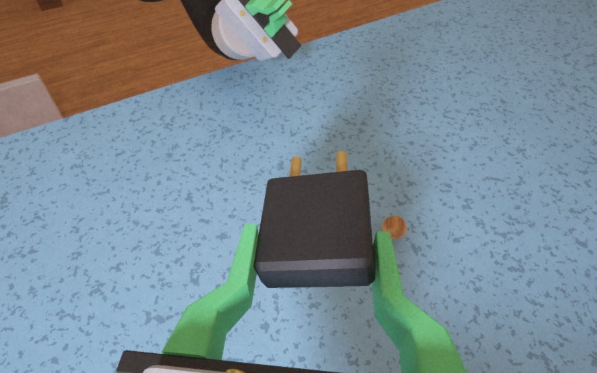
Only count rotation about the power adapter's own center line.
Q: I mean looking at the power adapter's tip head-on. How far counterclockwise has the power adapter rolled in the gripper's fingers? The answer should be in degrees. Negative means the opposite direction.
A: -11
